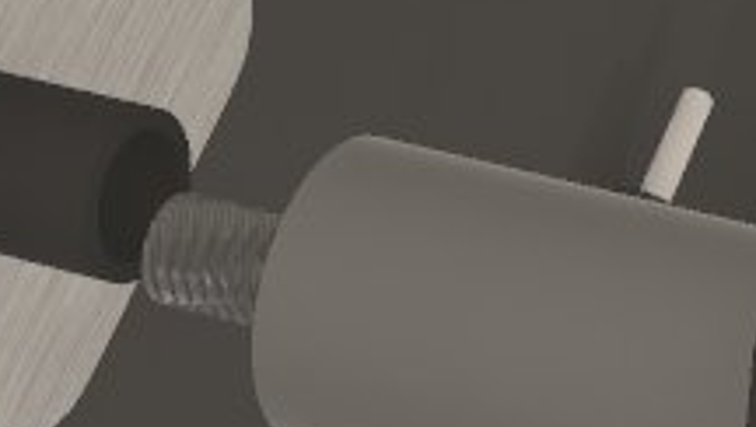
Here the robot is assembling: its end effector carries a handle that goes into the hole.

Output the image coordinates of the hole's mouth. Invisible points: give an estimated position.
(139, 196)

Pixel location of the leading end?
(173, 247)

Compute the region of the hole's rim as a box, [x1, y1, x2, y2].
[97, 128, 180, 264]

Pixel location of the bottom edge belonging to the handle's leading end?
(157, 302)

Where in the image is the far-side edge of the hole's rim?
(175, 205)

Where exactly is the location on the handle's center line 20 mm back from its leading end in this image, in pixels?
(435, 313)

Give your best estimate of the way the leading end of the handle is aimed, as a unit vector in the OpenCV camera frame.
[-0.93, -0.21, 0.29]

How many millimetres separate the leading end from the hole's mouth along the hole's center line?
0 mm

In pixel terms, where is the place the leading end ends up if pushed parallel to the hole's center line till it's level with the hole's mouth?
(171, 246)

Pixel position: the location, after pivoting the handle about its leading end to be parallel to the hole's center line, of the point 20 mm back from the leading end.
(435, 313)

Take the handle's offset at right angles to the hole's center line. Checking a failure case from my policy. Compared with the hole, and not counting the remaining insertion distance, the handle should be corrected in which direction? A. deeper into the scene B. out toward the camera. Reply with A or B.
B

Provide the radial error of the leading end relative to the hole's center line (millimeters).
6

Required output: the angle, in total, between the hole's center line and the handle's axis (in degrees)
0
